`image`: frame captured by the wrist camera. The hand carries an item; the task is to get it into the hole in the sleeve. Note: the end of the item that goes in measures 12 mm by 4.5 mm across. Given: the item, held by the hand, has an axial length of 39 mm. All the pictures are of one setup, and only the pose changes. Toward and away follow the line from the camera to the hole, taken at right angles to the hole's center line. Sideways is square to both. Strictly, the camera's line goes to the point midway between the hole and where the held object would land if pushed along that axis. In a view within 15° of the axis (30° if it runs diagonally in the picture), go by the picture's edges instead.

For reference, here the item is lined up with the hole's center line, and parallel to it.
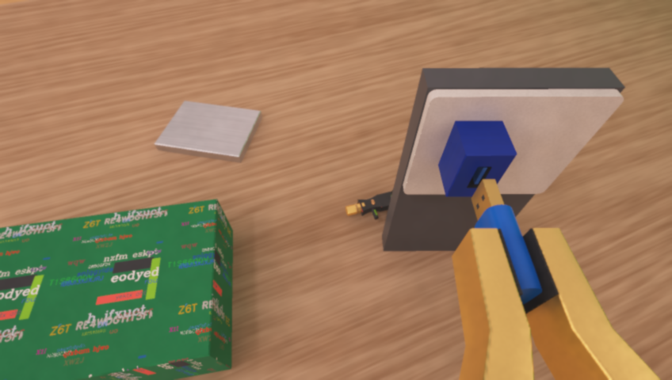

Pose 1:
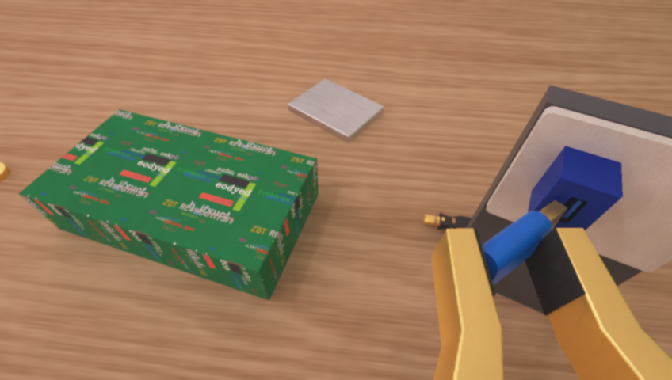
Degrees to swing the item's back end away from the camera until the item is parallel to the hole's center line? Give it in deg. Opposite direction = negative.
15
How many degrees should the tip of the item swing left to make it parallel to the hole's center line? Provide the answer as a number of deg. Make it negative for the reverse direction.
24
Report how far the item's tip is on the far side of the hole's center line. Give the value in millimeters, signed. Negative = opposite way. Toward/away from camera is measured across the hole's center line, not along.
0

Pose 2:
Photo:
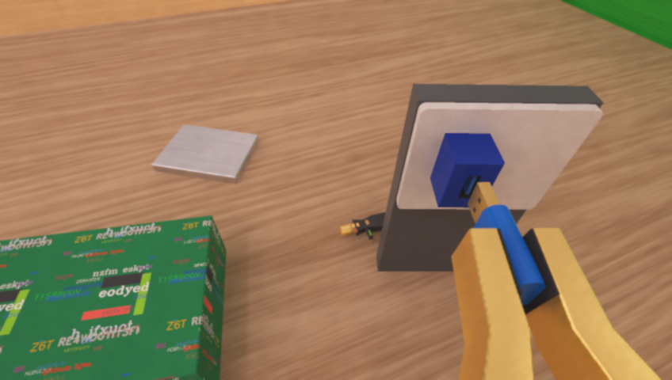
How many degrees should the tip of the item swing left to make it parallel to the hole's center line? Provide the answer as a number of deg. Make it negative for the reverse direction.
-1
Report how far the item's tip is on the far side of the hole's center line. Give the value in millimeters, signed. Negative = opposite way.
-1

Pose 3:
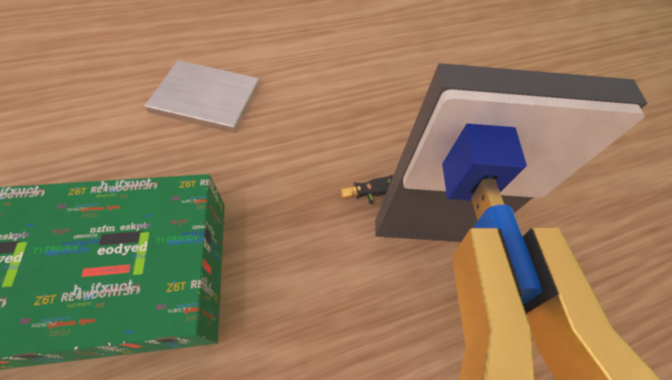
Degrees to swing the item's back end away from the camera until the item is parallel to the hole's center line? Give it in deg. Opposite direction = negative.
4
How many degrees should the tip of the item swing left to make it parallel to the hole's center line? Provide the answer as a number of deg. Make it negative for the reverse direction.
-5
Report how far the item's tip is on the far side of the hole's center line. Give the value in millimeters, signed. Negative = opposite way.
1

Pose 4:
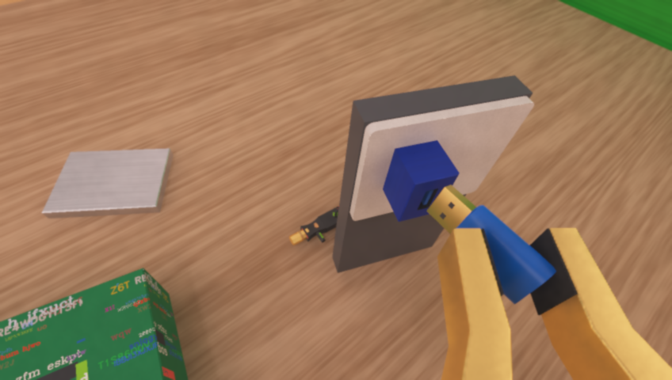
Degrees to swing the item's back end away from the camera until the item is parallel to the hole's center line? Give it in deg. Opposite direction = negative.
-10
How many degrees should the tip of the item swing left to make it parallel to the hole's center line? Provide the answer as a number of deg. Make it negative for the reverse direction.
-16
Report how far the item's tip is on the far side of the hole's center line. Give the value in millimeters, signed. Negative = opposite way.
-5

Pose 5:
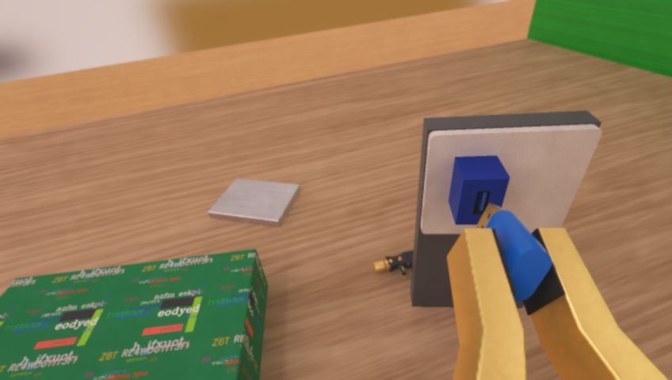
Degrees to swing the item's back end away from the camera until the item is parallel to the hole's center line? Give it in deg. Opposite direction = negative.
18
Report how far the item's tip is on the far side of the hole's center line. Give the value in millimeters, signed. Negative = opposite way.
-3

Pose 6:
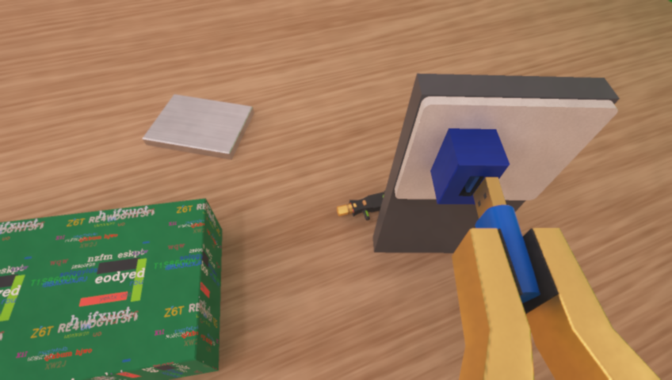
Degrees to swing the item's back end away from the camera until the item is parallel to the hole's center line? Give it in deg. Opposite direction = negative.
-3
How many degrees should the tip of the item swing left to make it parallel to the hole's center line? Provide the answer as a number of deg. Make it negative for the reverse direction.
2
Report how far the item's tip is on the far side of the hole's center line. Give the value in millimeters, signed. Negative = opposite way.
-1

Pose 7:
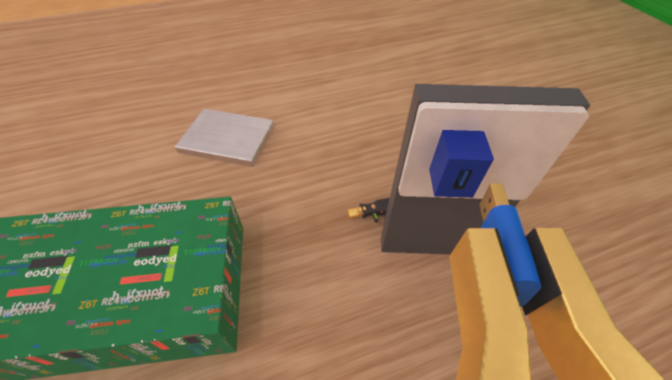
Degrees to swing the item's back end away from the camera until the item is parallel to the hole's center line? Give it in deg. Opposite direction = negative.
7
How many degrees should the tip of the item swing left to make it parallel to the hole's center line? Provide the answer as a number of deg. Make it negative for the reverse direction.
2
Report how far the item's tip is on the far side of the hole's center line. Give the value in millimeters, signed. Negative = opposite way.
-8
